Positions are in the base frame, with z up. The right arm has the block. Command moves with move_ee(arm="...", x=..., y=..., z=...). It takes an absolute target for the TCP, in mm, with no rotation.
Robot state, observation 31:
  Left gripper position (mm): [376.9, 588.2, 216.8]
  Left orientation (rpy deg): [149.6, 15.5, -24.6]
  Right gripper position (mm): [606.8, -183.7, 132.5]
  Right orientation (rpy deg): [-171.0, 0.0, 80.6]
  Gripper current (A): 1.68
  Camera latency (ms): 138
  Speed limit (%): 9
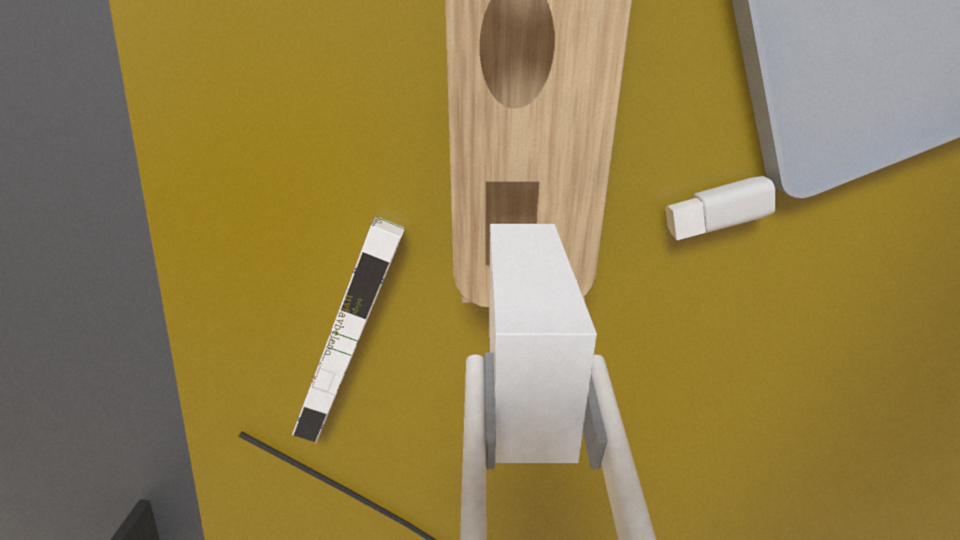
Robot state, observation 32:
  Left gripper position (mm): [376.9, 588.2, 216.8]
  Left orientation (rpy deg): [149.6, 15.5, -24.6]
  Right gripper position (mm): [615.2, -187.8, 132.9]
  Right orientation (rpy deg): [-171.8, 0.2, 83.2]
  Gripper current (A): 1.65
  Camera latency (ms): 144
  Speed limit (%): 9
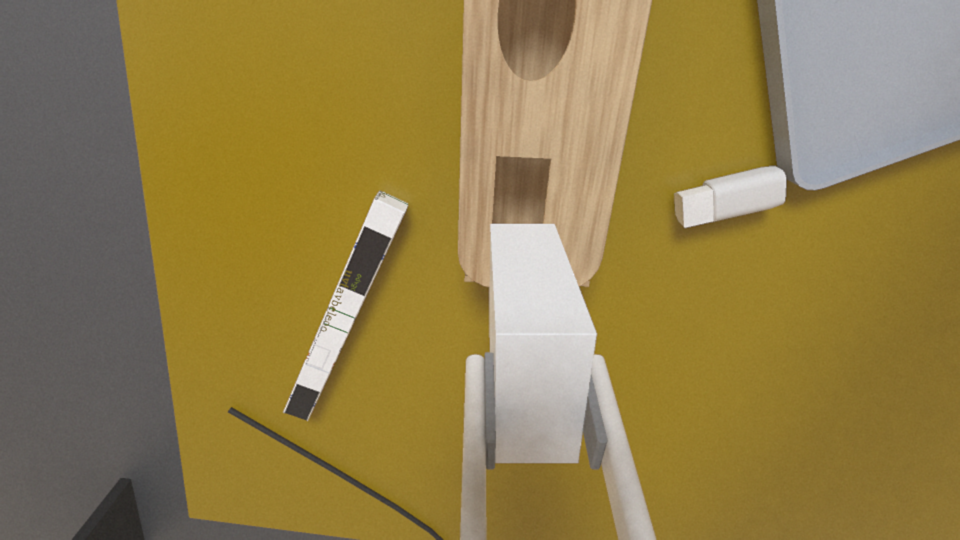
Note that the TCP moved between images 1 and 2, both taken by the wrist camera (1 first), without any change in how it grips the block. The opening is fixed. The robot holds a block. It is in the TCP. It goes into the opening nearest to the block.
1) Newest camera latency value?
144 ms
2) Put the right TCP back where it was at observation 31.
move_ee(arm="right", x=606.8, y=-183.7, z=132.5)
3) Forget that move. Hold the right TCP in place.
move_ee(arm="right", x=615.2, y=-187.8, z=132.9)
